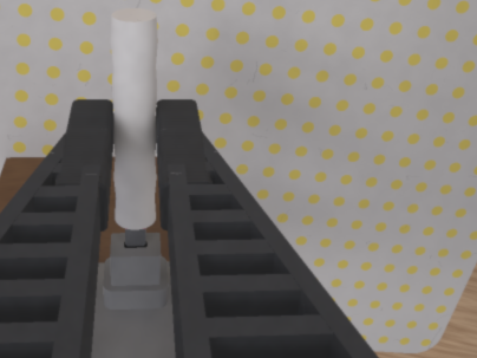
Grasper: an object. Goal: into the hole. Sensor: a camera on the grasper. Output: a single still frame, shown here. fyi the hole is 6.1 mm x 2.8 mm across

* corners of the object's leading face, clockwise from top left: (126, 241), (144, 241), (144, 245), (126, 246)
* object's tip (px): (135, 243)
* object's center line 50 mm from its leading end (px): (134, 66)
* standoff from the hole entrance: 0.2 mm
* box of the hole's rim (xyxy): [123, 240, 147, 248]
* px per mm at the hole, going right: 3.8
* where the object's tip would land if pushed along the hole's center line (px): (135, 244)
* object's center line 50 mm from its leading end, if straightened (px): (134, 66)
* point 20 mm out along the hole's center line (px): (135, 180)
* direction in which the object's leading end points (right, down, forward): [-0.03, 0.89, 0.46]
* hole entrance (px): (135, 244)
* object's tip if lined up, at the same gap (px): (135, 243)
